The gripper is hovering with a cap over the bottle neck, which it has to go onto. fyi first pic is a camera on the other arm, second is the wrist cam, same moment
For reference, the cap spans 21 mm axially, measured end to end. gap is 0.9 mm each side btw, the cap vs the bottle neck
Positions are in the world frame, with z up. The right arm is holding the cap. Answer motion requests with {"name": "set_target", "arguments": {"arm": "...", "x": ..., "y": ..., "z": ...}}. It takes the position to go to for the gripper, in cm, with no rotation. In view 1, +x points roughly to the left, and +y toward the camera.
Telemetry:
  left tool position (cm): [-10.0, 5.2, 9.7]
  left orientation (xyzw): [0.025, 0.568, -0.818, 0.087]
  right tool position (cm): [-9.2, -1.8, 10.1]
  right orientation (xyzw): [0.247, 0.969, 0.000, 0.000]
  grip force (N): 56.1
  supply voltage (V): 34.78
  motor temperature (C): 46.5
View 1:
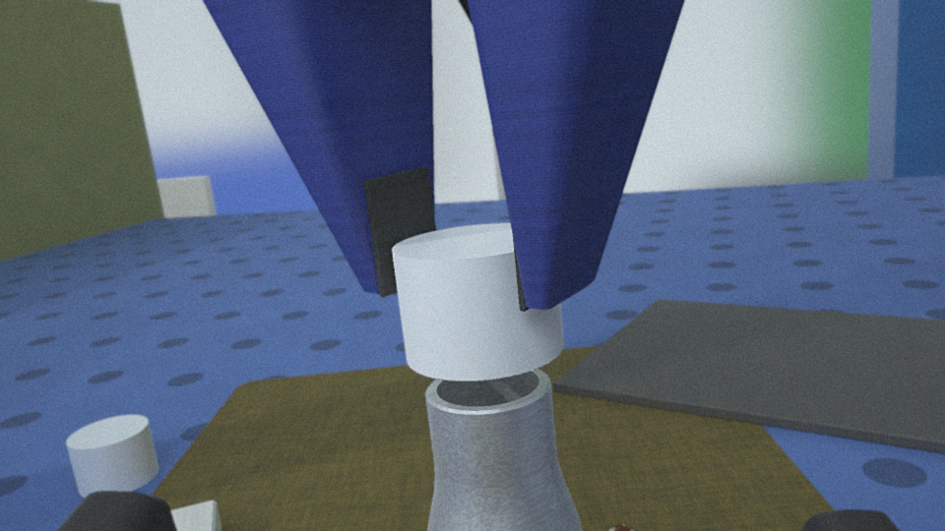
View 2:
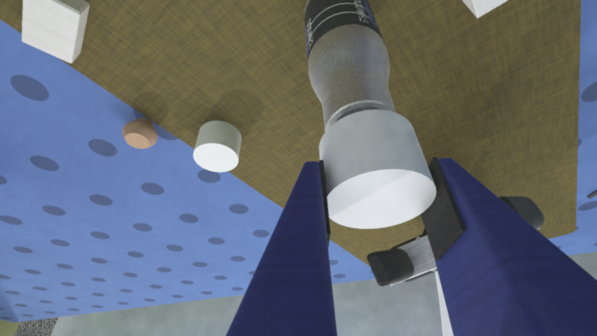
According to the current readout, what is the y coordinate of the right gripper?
-1.8
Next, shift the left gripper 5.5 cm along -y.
{"name": "set_target", "arguments": {"arm": "left", "x": -10.0, "y": -0.3, "z": 9.7}}
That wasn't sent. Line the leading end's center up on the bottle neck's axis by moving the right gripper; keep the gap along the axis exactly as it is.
{"name": "set_target", "arguments": {"arm": "right", "x": -9.2, "y": -1.8, "z": 10.1}}
